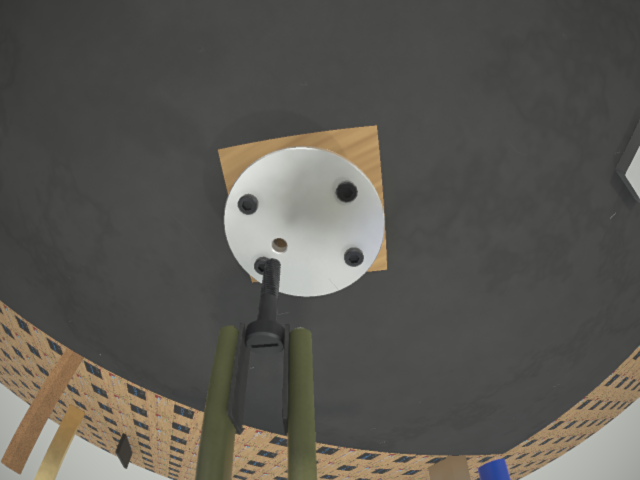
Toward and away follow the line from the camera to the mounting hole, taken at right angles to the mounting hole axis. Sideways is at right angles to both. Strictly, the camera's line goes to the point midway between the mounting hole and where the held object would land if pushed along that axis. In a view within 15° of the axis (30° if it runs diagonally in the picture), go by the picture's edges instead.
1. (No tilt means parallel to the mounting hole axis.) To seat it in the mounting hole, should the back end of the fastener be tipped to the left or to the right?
left
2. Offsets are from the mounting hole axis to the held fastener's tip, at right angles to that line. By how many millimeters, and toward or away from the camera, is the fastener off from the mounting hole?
2.4 mm toward the camera.
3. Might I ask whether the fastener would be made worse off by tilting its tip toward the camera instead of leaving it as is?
Yes
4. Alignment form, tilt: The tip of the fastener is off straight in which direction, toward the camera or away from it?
The tip is off straight by 8° toward the camera.
